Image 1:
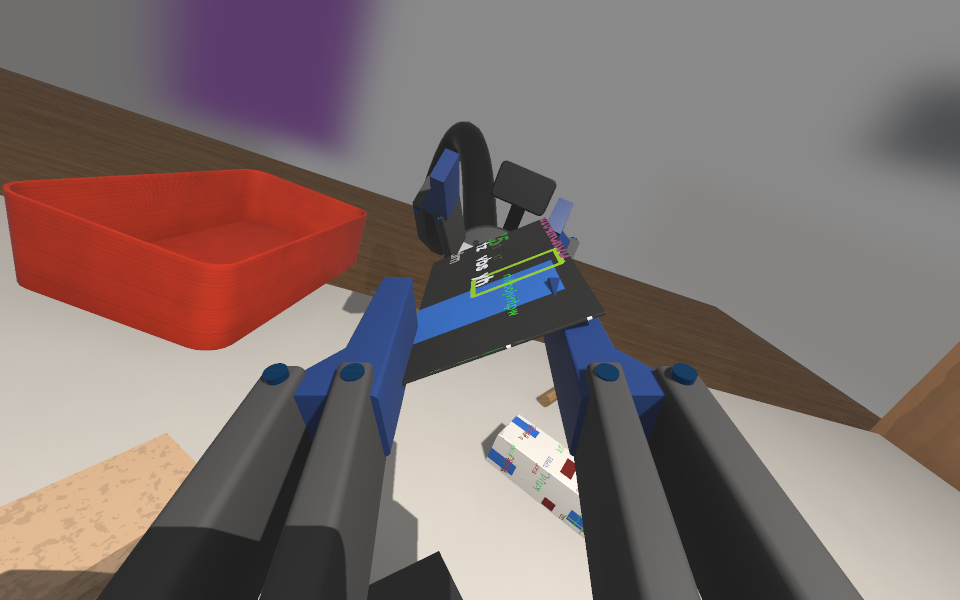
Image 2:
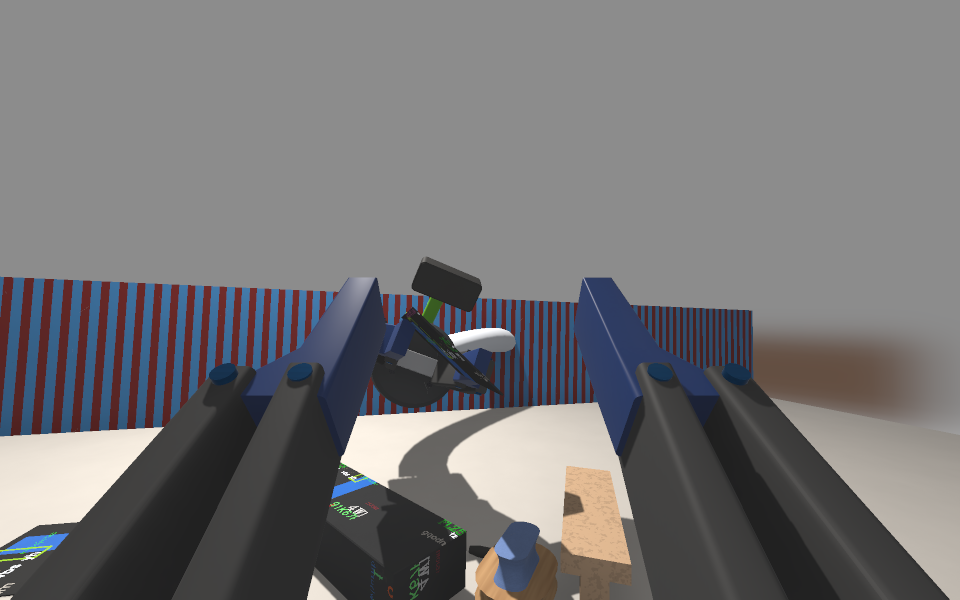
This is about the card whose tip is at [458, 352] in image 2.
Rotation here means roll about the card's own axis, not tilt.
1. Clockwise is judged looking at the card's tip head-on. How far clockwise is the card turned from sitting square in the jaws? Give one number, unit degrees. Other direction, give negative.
23
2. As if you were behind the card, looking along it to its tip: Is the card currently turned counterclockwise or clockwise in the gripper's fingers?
counterclockwise
